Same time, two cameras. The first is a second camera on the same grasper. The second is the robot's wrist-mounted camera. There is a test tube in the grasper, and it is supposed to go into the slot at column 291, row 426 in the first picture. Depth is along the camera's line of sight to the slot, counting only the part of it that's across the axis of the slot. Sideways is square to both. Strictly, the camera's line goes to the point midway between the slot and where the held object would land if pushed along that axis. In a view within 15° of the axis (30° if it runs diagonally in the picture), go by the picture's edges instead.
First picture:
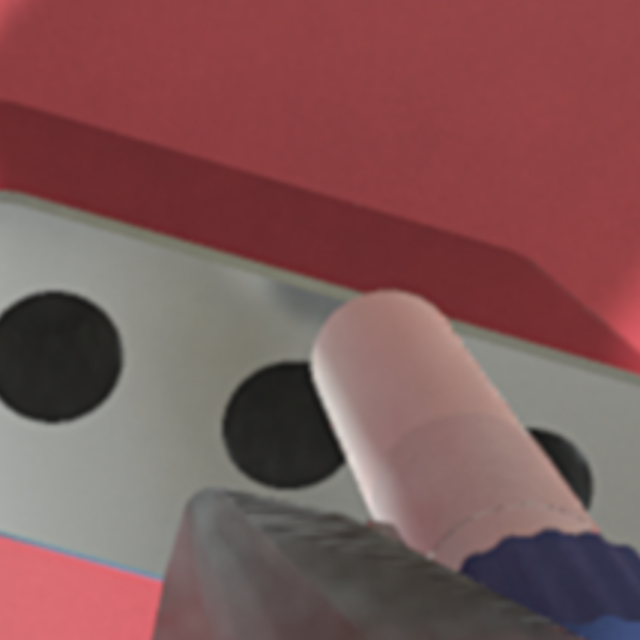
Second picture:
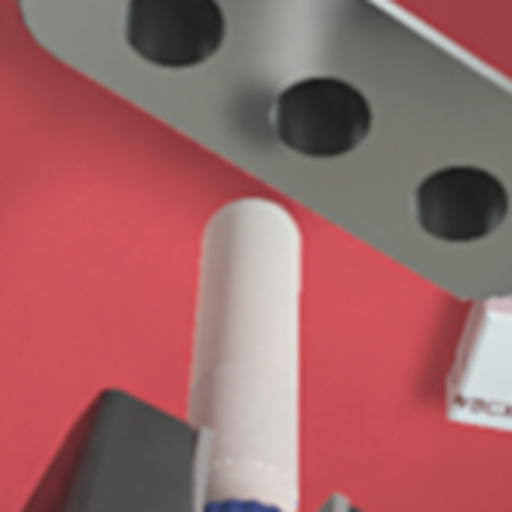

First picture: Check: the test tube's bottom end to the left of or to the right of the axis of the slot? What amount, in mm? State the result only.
Right, 6.9 mm
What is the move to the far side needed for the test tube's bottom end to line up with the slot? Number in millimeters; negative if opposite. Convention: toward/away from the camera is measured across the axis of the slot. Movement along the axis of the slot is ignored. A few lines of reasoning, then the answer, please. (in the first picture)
The first picture: tip at [381, 353], slot at [291, 426]
The second picture: tip at [251, 232], slot at [321, 117]
Let g be the gap along the axis, d the offset away from the first picture's camera, and s the offset to the right in the first picture
s ≈ 6.9 mm
In the first picture it looks -1.6 mm out along the axis: 0.41 g + 0.91 d - 0.07 s = -1.6
In the second picture it looks 10.2 mm out along the axis: 0.58 g - 0.79 d + 0.2 s = 10.2
Solving: g = 8.4 mm, d = -5.0 mm
So: 5.0
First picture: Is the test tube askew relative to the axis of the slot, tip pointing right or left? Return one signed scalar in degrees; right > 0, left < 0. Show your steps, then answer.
Tip at [381, 353]
20 mm back along its center line: [463, 500]
If it were straight, that would be at [483, 495]
The difference has a component of 18.8 px left
At about 22.0 px/mm, that's 18.8 / 22.0 = 0.9 mm
Its rear end leans asin(0.9 / 20) = 3° that way, so its tip points right
So: 3
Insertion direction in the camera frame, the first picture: [0.00, -0.25, 0.97]
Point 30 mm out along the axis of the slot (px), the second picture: [306, 357]
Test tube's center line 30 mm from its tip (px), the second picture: [238, 510]
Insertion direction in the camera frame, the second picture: [-0.02, -0.46, 0.89]
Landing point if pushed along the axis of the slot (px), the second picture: [258, 172]
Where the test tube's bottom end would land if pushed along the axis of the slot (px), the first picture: [349, 309]
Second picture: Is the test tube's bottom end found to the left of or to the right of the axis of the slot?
Left
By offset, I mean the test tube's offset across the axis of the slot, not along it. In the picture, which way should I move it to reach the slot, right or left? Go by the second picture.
right
